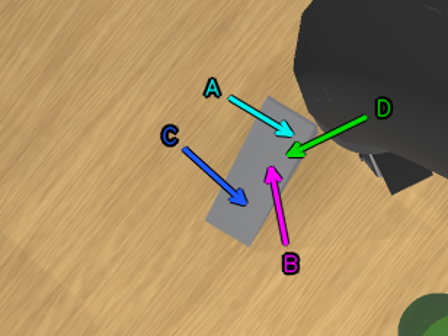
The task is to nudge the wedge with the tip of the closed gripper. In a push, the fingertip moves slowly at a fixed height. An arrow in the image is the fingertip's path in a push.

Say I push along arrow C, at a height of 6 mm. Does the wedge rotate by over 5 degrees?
Yes
